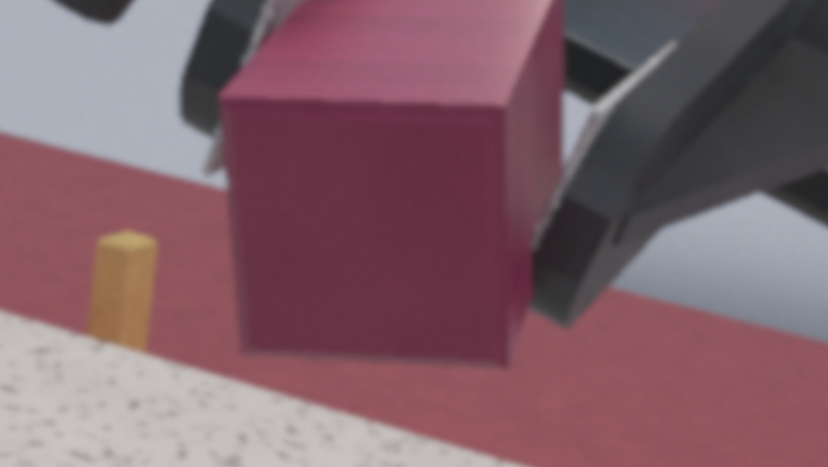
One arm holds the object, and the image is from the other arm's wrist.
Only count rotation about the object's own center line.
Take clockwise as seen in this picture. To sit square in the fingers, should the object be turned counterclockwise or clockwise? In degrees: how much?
Clockwise, 23°

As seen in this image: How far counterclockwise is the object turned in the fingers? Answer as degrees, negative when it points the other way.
23
